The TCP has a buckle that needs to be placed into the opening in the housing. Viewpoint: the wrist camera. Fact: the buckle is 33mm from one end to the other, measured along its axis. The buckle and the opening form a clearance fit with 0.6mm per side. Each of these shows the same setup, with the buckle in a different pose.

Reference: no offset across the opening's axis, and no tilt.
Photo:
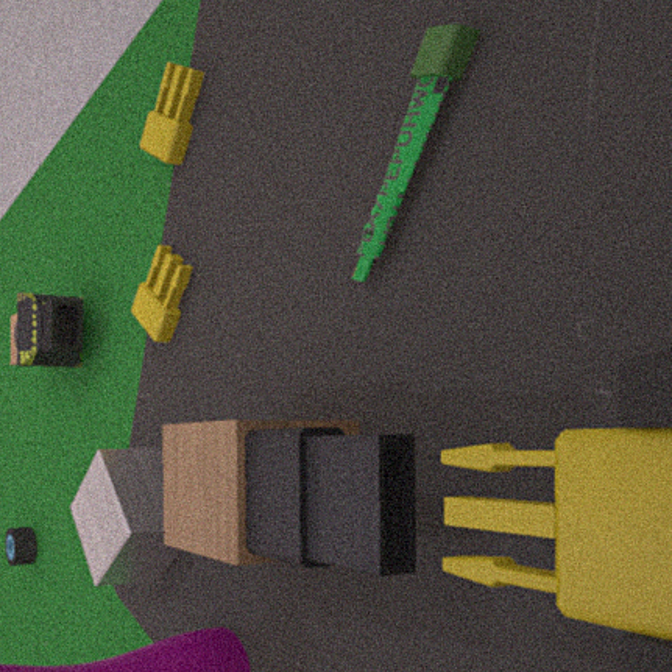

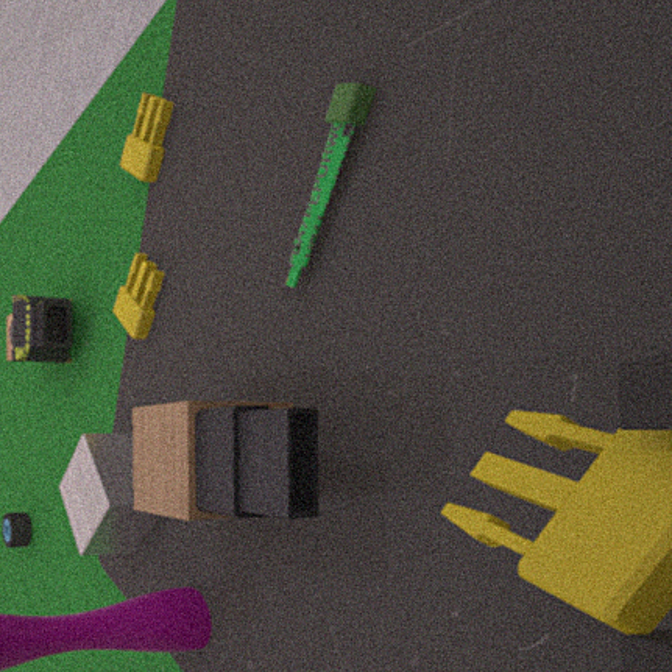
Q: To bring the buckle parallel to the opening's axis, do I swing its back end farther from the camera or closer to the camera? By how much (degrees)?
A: Farther, 13°
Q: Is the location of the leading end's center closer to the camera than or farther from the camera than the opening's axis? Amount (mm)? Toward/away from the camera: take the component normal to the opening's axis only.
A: Closer, 1 mm
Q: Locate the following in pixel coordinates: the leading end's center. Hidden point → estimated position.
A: (487, 468)
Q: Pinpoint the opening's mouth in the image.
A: (303, 463)

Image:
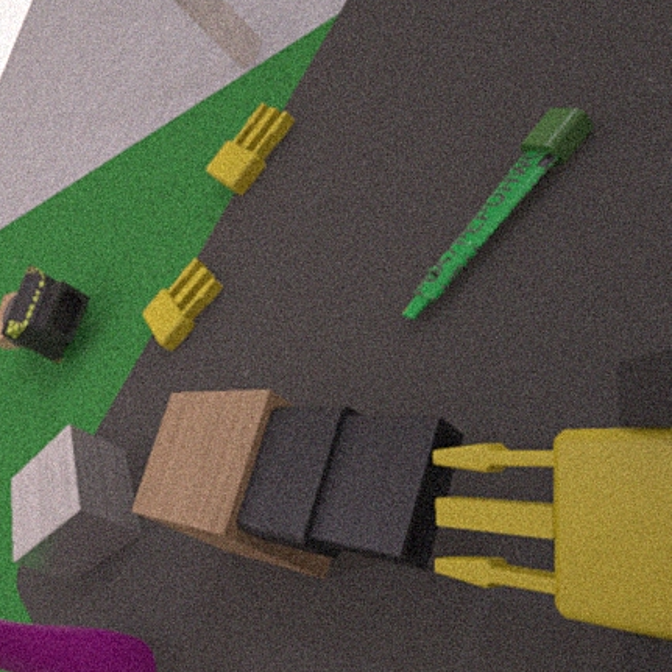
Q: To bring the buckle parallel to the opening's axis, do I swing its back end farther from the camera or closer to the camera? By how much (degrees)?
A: Farther, 4°
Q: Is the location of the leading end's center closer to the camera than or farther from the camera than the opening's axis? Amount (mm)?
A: Closer, 4 mm
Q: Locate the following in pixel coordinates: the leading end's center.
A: (444, 510)
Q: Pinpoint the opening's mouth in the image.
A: (432, 493)
